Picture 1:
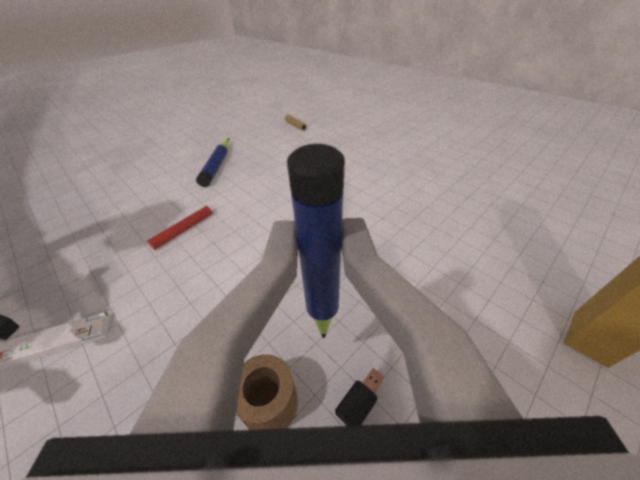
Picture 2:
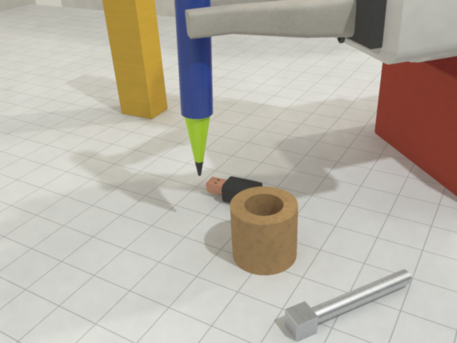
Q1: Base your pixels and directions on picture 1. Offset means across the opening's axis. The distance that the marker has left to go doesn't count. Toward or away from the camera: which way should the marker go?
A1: Toward the camera

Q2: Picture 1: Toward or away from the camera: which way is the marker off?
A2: Away from the camera

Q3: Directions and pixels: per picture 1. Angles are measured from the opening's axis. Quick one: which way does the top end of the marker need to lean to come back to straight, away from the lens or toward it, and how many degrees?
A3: Away from the lens, 2°

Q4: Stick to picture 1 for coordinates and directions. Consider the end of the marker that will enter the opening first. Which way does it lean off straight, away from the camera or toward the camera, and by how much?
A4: Away from the camera, 2°

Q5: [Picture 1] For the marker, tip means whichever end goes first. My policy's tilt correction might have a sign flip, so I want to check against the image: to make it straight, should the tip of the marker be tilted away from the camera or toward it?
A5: The tip should be tilted toward the camera.

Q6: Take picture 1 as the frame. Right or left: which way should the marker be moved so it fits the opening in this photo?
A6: left

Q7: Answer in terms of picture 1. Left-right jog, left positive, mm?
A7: 37.7 mm

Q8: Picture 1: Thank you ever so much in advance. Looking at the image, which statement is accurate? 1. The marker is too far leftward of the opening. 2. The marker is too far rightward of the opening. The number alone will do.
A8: 2
